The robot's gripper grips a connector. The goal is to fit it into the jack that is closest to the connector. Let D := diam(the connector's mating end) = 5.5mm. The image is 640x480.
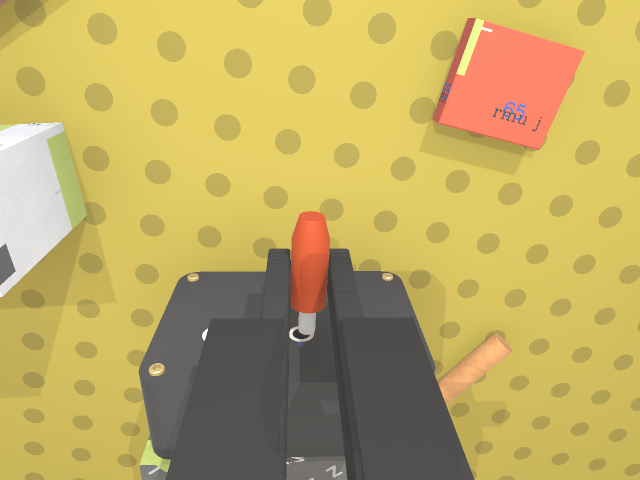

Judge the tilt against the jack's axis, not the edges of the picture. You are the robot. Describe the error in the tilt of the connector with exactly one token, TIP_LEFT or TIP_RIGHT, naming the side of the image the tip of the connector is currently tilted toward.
TIP_LEFT

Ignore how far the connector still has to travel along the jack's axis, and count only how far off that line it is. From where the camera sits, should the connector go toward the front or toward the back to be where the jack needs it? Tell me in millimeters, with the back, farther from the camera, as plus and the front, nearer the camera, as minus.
-0.8 mm

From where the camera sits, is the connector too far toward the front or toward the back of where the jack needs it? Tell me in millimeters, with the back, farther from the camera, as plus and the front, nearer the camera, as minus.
+0.8 mm

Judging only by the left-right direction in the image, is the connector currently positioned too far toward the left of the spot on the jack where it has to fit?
No

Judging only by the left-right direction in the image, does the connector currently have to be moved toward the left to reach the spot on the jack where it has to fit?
Yes

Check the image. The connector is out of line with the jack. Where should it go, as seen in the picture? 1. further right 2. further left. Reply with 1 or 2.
2
